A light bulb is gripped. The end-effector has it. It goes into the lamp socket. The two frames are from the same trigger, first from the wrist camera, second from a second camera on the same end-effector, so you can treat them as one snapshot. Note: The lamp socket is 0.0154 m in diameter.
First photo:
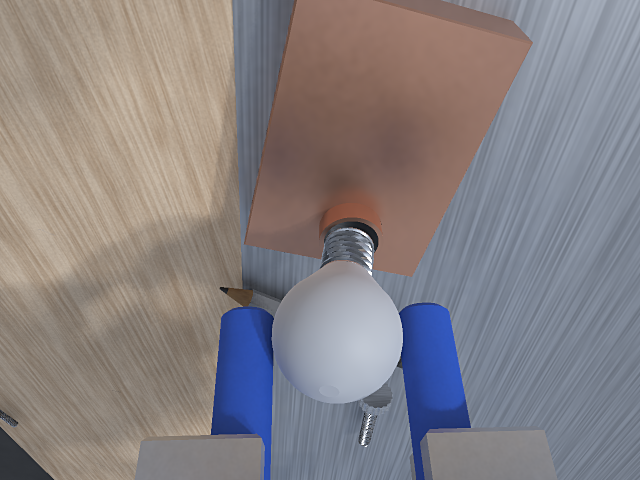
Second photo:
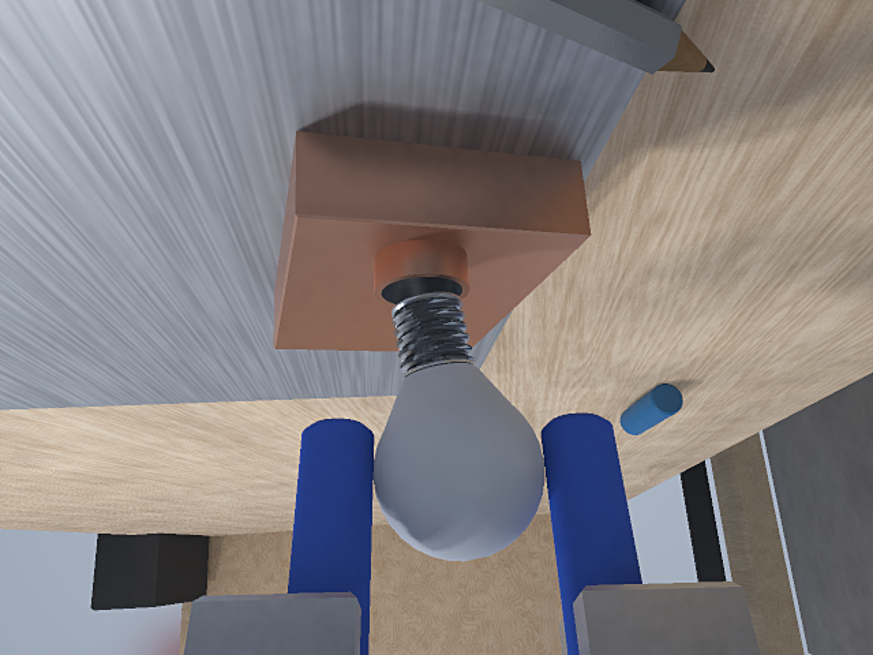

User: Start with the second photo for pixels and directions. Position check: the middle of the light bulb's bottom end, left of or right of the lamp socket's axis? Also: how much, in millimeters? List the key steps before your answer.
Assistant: Leading end at [425, 305], lamp socket at [422, 292]
Gap along the axis ≈ 2.2 mm
Pushed straight in, it lands at [425, 294]
Its miss has a component of 3.0 px right
Scale that way ≈ 5.27 px/mm
Offset = 3.0 / 5.27 = 0.6 mm
Answer: Right, 0.6 mm
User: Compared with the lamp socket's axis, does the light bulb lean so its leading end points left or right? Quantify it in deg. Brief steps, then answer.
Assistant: Leading end at [425, 305]
30 mm back along its center line: [456, 462]
If it were straight, that would be at [434, 465]
The difference has a component of 22.3 px right
At about 5.7 px/mm, that's 22.3 / 5.7 = 3.9 mm
Its tail end leans asin(3.9 / 30) = 7° that way, so its leading end points left
Answer: Left, 7°
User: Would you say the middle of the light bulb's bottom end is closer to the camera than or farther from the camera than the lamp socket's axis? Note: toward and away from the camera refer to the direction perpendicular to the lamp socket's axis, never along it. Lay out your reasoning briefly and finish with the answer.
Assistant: The second photo: leading end at [425, 305], lamp socket at [422, 292]
The first photo: leading end at [349, 245], lamp socket at [351, 242]
Let g be the gap along the axis, d the offset away from the second photo's camera, and s the offset to the right in the second photo
s ≈ 0.6 mm
In the second photo it looks 2.4 mm out along the axis: 0.93 g + 0.36 d = 2.4
In the first photo it looks 0.7 mm out along the axis: 0.65 g - 0.76 d - 0.06 s = 0.7
Solving: g = 2.2 mm, d = 0.9 mm
Answer: Farther
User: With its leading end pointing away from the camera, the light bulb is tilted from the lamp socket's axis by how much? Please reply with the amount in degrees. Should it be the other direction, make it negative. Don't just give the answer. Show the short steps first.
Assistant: If it were straight, the light bulb would be seen about 70° from end-on
It's seen about 69° from end-on
Its tail end leans 70 - 69 = 1° closer to the camera, so its leading end points farther from the camera
Answer: 1
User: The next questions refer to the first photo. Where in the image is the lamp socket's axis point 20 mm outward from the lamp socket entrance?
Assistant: [354, 294]
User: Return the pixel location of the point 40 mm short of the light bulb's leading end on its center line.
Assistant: [332, 365]
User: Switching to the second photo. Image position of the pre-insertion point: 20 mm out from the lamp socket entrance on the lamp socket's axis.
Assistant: [427, 396]
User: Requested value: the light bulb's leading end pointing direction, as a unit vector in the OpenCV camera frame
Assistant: [-0.19, -0.93, 0.32]
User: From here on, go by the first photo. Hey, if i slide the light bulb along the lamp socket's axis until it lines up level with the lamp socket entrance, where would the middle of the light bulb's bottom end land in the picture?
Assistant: [349, 240]
